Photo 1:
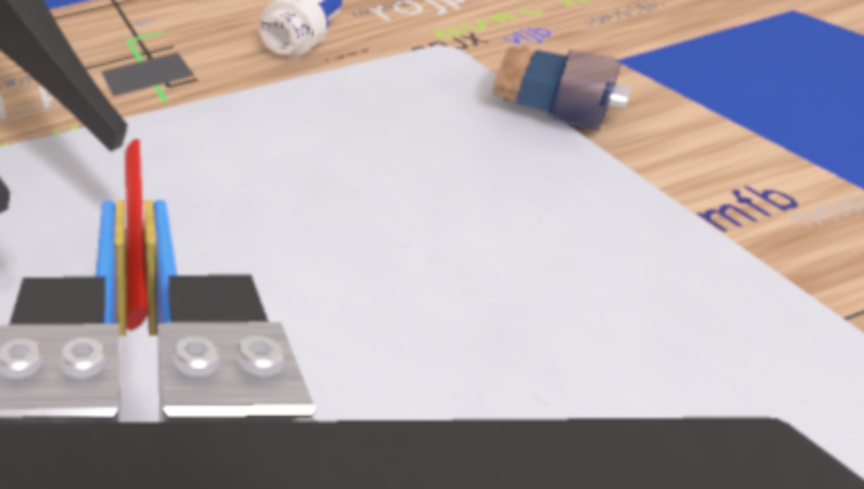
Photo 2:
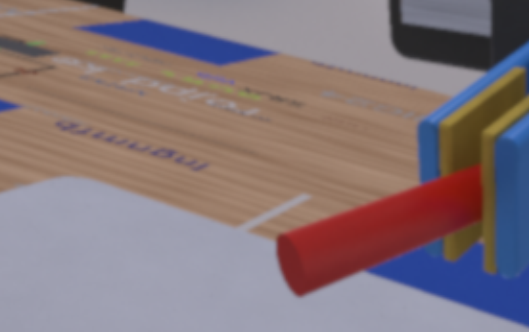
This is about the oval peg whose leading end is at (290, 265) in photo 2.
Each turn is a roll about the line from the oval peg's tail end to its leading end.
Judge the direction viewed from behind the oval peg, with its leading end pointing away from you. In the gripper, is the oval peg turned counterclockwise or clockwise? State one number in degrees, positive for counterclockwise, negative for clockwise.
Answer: -28
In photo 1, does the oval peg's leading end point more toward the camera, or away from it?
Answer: Away
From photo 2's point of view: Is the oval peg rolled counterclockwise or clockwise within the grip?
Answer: Counterclockwise
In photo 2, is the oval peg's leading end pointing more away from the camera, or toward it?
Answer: Toward
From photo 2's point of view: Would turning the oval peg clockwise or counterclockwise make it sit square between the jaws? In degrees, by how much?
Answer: Clockwise, 28°
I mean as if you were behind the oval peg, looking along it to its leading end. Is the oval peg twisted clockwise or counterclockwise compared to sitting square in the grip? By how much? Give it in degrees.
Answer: Clockwise, 28°
